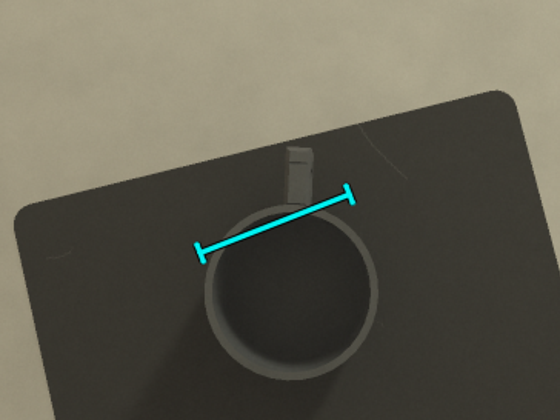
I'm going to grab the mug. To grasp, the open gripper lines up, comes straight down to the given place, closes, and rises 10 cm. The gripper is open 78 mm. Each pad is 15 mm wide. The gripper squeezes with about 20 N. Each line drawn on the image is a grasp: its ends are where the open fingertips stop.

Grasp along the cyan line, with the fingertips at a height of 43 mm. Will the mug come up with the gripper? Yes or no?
Yes
